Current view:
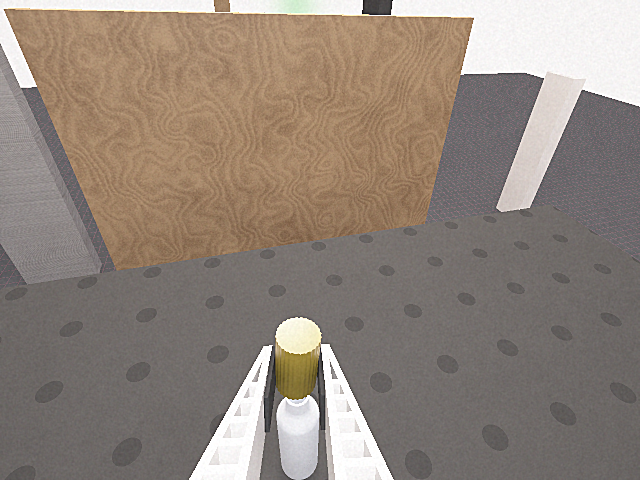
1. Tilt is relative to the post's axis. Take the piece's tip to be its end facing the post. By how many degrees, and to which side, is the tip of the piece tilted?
3° to the left

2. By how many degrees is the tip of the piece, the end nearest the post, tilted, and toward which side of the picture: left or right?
3° to the left

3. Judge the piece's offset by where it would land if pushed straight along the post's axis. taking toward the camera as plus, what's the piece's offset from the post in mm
+10.4 mm
